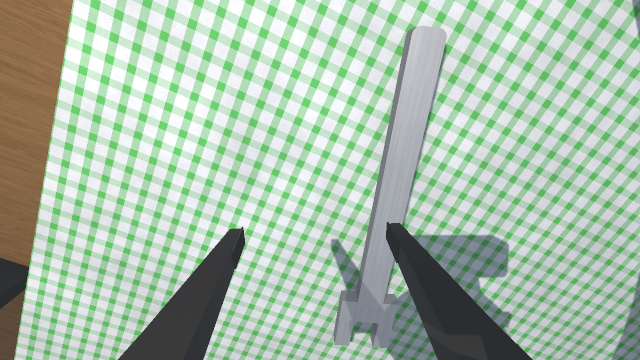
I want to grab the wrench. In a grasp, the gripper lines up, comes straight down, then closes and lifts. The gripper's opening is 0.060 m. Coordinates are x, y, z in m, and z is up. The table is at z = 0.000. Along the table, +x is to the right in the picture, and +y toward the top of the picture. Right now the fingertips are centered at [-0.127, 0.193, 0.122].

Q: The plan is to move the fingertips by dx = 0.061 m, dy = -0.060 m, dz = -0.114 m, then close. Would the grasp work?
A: Yes
